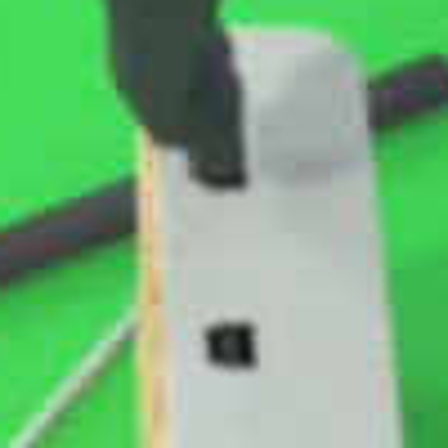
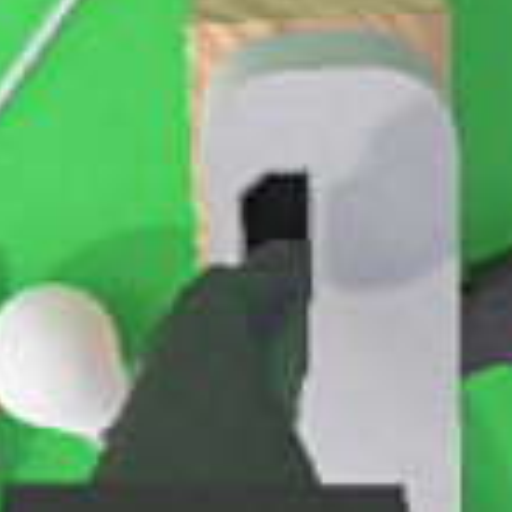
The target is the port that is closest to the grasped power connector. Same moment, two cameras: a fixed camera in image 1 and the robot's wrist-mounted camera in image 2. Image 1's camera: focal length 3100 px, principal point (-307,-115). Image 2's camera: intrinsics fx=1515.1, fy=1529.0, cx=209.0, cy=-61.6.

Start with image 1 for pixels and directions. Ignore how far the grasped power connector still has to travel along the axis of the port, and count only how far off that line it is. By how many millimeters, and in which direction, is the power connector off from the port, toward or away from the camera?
4.4 mm toward the camera
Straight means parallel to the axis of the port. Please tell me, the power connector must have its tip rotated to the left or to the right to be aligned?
To the left.
